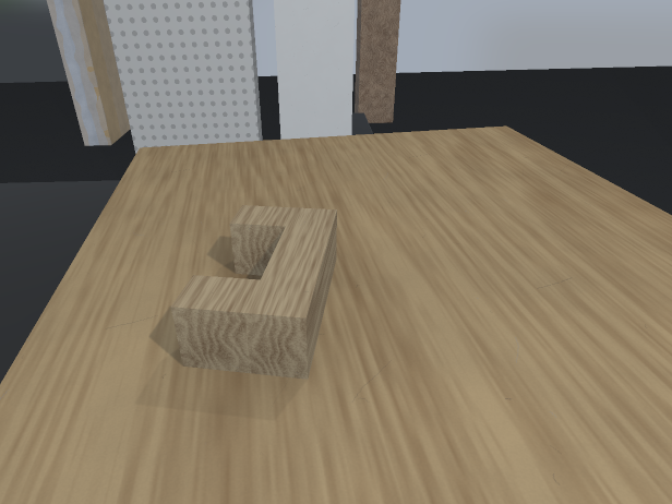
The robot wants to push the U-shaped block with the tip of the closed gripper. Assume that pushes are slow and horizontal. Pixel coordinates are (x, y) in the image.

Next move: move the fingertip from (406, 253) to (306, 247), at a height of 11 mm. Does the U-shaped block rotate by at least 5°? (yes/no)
yes
